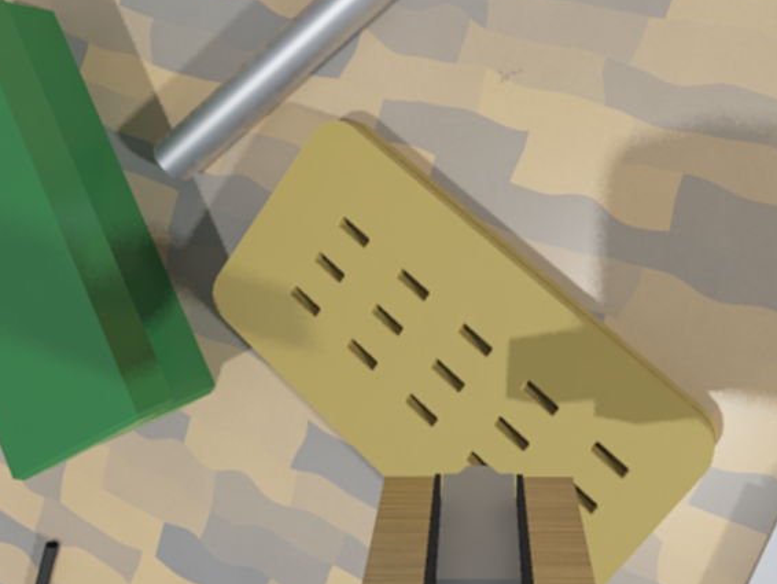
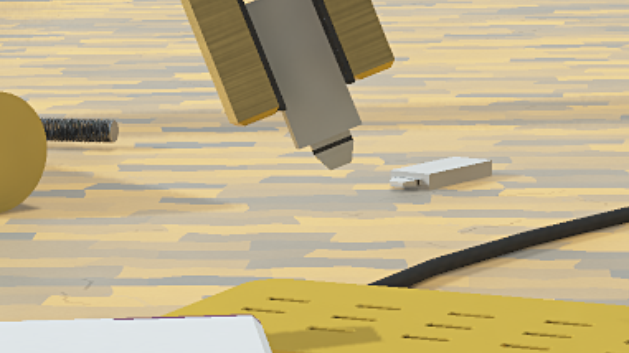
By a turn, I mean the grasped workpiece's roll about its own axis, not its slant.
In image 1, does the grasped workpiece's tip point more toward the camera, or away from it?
away
